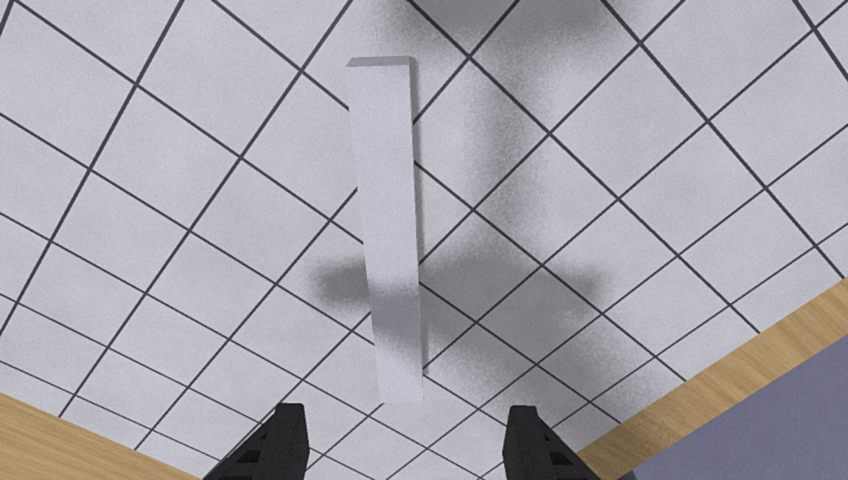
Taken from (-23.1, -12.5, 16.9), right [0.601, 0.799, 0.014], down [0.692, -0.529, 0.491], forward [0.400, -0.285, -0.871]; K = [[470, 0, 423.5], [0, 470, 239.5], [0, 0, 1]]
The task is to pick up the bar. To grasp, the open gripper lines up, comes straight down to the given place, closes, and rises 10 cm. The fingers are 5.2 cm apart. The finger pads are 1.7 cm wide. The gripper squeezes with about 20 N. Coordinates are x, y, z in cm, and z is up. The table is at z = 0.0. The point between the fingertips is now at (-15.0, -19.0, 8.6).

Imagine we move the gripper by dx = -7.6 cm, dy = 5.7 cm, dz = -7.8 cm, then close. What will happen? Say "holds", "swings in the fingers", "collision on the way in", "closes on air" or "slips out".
closes on air
